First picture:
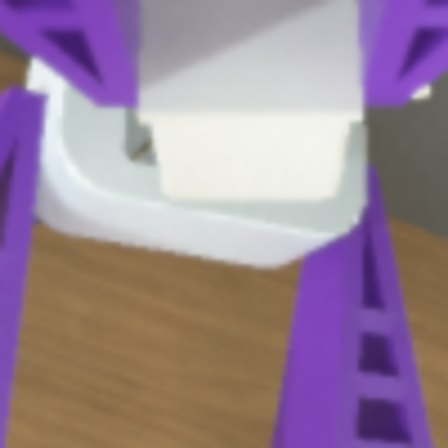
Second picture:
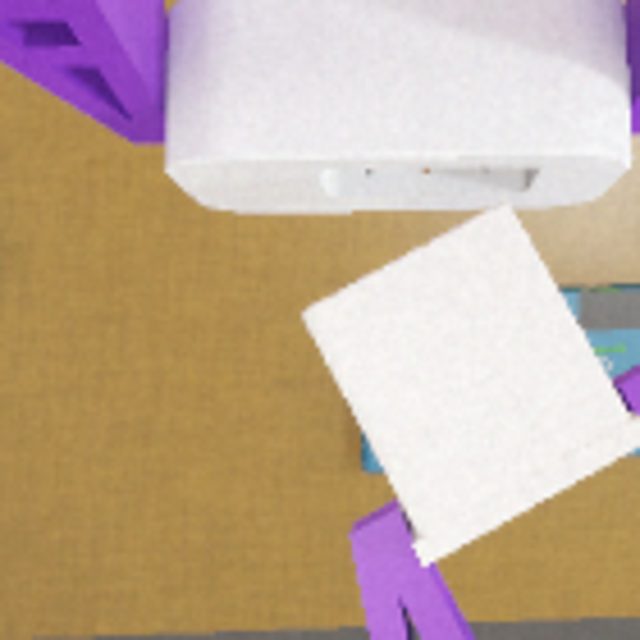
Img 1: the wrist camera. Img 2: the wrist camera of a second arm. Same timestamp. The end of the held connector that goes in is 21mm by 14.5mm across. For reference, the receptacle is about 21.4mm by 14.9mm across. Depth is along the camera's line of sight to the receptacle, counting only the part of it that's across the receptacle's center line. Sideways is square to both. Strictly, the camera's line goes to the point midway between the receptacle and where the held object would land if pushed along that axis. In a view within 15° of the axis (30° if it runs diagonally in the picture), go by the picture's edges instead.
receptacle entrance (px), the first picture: [202, 123]
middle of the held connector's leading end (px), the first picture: [250, 144]
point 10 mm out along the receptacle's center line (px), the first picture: [237, 93]
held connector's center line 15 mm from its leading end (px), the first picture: [249, 88]
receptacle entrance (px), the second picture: [427, 182]
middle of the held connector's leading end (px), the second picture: [404, 263]
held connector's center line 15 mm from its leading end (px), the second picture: [483, 404]
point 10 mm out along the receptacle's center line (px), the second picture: [430, 281]
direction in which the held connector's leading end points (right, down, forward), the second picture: [-0.48, -0.87, 0.13]
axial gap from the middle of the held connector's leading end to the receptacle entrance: 8.8 mm
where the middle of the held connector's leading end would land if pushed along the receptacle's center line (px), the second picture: [403, 171]
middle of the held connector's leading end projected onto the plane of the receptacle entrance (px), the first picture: [218, 168]

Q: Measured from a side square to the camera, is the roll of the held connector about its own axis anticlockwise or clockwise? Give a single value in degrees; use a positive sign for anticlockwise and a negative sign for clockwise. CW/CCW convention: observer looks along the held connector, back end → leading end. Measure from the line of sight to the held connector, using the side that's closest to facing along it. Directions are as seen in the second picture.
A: -2.0

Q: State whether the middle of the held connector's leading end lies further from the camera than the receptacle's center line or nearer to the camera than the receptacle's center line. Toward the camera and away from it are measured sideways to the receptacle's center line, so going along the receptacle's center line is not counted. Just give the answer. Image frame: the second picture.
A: nearer

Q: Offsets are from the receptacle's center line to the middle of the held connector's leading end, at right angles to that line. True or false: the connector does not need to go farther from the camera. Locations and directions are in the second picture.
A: False

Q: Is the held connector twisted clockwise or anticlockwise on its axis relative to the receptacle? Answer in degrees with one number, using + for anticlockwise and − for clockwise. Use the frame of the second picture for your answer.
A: +1.2

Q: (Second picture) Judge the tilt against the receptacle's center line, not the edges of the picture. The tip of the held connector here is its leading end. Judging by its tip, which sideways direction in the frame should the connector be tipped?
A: Right

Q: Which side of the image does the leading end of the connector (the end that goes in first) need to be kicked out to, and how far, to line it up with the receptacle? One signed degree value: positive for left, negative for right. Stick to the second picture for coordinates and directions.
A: -27.7°

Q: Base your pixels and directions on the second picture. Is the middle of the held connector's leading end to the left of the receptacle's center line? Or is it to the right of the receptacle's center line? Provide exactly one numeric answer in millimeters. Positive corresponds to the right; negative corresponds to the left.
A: -2.4

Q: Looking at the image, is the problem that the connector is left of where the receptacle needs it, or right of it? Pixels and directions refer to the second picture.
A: It's left of it.
